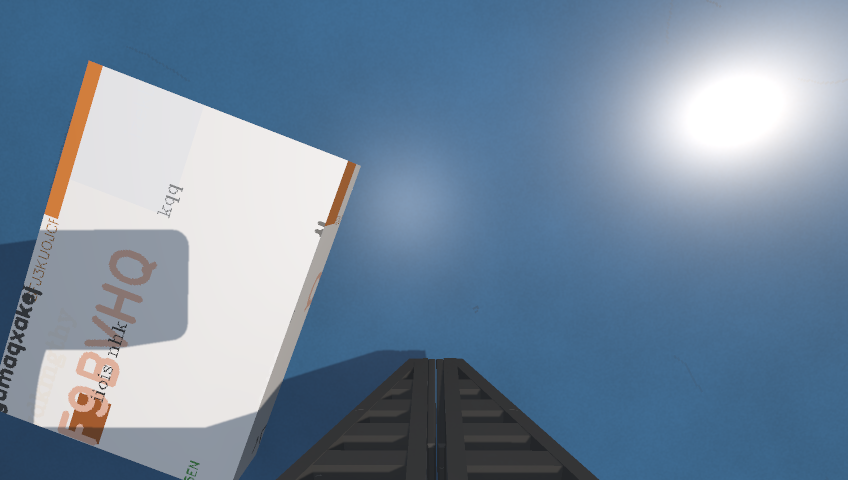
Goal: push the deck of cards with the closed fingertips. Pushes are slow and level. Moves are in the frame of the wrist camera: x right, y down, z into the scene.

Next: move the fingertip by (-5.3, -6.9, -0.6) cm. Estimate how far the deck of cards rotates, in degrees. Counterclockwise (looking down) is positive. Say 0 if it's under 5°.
42

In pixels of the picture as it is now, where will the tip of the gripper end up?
(210, 98)

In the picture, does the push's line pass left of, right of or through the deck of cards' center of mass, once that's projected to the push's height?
Right of it
